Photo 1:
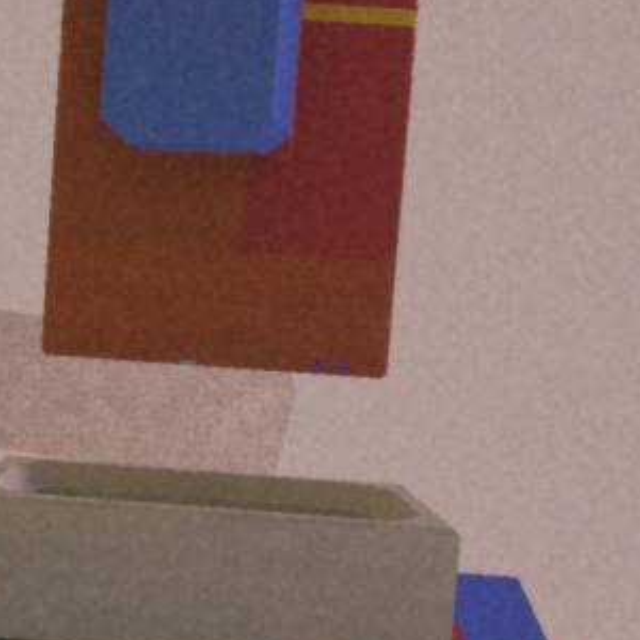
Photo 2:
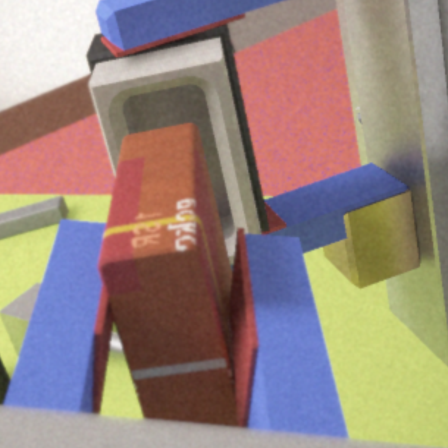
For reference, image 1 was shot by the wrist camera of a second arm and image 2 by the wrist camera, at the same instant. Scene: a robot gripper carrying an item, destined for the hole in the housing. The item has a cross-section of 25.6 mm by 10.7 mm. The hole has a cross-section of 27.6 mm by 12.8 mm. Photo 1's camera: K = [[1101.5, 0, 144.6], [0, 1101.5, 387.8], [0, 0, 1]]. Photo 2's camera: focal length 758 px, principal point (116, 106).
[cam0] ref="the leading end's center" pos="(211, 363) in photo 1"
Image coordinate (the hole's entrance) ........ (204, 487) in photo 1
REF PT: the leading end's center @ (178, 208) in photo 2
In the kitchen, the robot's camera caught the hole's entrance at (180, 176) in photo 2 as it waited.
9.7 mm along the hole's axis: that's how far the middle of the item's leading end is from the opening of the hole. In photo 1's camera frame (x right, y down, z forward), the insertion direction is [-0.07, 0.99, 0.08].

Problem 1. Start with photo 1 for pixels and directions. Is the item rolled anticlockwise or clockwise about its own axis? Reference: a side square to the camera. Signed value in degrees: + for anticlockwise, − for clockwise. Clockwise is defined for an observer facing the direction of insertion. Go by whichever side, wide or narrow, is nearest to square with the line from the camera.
1
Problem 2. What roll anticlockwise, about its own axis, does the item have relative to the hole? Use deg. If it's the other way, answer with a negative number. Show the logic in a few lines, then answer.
Across its leading end, its midline runs from (48, 351) to (377, 375)
Matched to the hole, that would run from (48, 351) to (377, 375)
So it's rolled about 0°
Answer: 0
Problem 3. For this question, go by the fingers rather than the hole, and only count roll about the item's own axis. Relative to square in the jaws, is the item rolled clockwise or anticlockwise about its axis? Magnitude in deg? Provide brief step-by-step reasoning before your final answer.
Across its leading end, its midline runs from (48, 351) to (377, 375)
Square in the fingers, that would run from (59, 350) to (378, 377)
So it's rolled about 16° anticlockwise
Answer: 16° anticlockwise
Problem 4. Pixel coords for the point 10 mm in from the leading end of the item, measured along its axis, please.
(221, 233)
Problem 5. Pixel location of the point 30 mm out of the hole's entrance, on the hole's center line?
(232, 98)
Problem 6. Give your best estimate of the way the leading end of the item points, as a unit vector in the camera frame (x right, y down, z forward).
[-0.07, 0.99, 0.08]
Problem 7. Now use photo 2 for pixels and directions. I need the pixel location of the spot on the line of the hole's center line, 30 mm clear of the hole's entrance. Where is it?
(176, 292)
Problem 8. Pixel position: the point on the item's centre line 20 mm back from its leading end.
(176, 291)
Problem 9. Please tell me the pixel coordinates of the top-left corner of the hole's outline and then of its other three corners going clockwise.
(118, 103), (202, 86), (238, 244), (159, 257)
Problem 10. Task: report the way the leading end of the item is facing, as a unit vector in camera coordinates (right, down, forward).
[0.09, -0.37, 0.92]
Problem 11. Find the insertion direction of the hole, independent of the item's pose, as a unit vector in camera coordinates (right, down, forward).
[0.09, -0.37, 0.92]
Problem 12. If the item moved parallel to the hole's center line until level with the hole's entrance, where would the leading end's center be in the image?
(179, 176)
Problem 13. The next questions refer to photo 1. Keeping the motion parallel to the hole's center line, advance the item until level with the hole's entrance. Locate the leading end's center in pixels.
(202, 487)
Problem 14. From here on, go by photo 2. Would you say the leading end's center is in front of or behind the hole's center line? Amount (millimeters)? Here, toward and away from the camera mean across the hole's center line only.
0.1 mm behind
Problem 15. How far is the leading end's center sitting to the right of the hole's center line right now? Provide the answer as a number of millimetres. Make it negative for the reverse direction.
-0.1
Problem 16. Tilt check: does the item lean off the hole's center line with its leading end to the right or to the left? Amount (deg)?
0°
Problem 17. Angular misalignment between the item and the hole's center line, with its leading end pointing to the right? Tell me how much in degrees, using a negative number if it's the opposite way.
0
